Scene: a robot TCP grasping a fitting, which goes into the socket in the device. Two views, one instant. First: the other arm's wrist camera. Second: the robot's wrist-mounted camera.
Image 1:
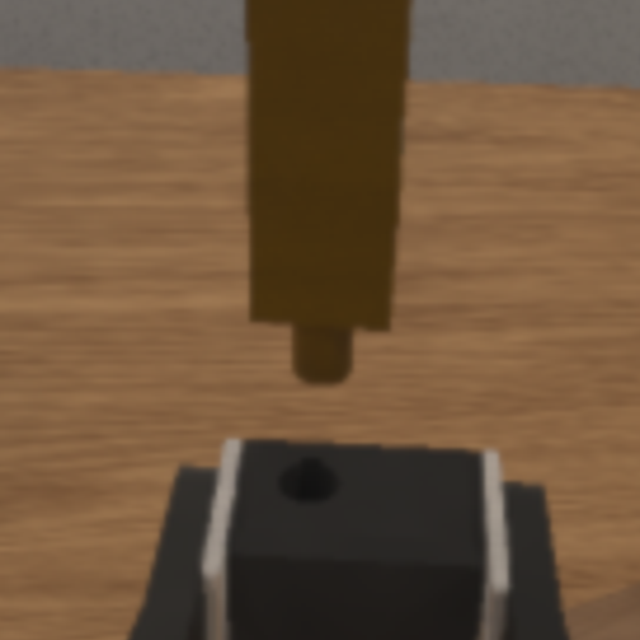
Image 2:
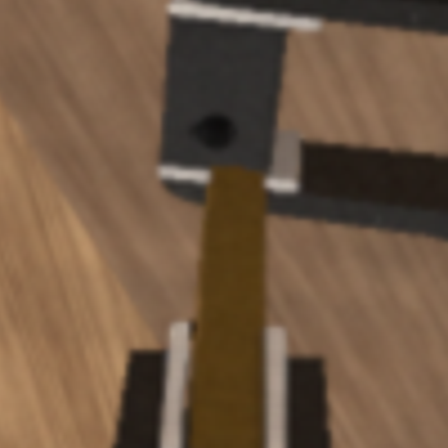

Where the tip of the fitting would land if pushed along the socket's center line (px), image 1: (318, 502)
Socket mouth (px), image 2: (215, 132)
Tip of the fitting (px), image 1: (322, 369)
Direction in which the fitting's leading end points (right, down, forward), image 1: [-0.03, 0.77, 0.63]
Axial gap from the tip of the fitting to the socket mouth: 15.8 mm
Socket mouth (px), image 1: (308, 482)
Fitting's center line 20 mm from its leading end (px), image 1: (327, 167)
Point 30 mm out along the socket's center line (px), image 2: (208, 241)
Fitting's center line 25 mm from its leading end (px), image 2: (229, 282)
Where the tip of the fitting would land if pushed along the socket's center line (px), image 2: (235, 127)
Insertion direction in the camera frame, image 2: [0.03, -0.58, 0.82]
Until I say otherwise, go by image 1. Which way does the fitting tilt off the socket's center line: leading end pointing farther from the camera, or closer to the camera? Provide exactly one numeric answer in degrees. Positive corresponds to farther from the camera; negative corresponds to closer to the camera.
0.0
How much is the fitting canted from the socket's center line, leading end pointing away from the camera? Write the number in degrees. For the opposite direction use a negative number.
0.0
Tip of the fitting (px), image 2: (233, 180)
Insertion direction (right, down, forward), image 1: [-0.03, 0.77, 0.63]
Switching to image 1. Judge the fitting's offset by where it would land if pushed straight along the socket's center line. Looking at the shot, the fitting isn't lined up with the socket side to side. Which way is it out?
Right
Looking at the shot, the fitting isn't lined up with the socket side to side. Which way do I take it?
Left
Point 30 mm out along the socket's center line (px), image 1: (314, 212)
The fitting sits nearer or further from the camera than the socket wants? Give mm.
Nearer, 2.9 mm.
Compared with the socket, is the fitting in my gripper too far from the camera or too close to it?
It's too close to the camera.
